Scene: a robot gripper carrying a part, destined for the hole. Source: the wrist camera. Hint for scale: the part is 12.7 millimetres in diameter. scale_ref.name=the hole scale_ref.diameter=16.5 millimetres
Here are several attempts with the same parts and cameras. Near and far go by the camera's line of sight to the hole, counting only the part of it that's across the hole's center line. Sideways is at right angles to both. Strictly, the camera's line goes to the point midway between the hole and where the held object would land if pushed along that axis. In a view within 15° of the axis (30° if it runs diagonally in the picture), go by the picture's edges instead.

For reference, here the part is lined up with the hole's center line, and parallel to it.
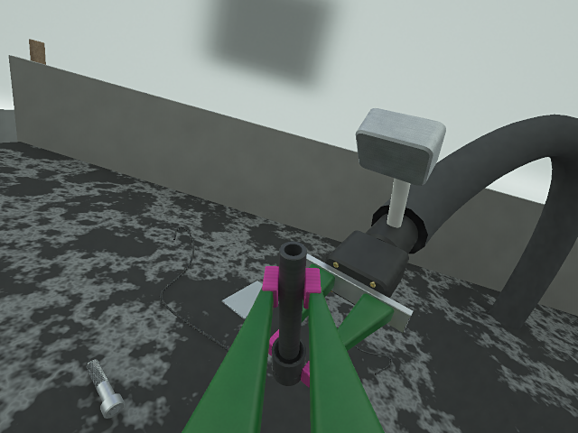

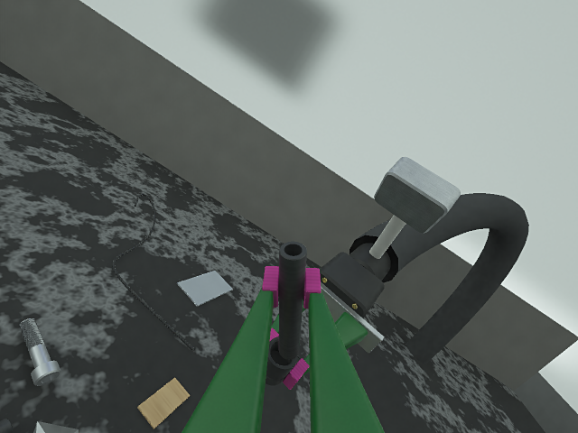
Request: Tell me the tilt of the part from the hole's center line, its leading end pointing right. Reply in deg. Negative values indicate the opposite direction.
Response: 16

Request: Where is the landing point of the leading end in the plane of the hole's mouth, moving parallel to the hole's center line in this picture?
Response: [282, 359]

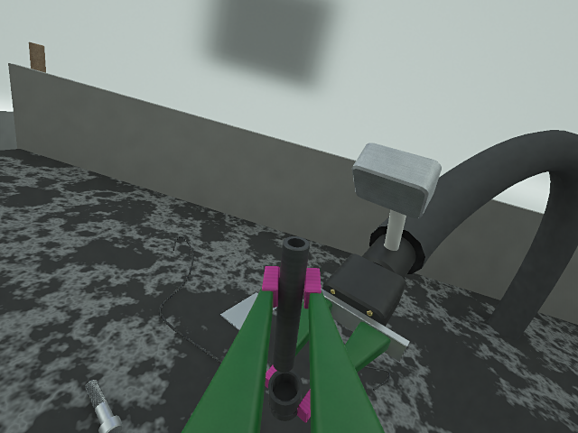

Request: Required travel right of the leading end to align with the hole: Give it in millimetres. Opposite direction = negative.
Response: 1.6

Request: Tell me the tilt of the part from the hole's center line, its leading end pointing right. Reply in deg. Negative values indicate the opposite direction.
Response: -3

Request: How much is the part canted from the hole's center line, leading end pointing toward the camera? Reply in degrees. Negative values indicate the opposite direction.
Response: 9

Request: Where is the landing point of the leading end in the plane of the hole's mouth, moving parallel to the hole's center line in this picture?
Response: [283, 380]

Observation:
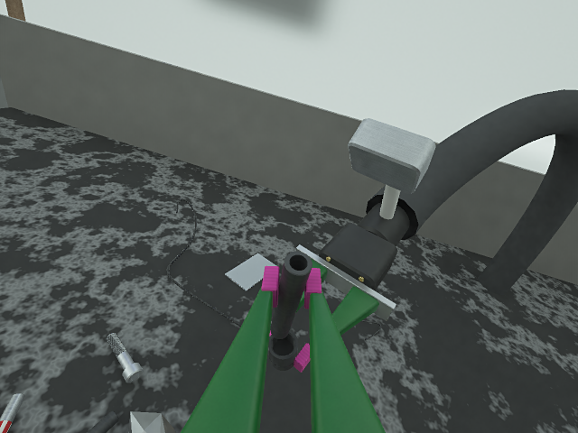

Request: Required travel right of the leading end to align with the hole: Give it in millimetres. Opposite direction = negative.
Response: 2.3

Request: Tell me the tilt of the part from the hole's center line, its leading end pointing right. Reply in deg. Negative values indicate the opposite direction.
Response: -6

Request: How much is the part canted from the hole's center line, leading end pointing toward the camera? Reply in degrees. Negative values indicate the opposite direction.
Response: -5

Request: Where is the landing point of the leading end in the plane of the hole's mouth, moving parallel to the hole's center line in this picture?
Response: [279, 342]
